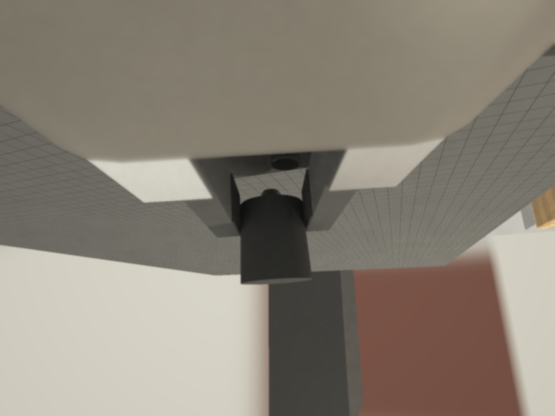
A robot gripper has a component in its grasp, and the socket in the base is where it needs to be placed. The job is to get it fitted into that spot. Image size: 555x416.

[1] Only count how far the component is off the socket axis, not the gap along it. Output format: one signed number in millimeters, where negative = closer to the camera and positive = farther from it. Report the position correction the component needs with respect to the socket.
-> -13

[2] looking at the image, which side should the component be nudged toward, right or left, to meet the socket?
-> right

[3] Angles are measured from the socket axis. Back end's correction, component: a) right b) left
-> b

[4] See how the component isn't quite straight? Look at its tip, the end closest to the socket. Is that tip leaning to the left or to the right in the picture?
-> Left

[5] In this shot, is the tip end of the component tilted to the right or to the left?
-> It's tilted to the left.
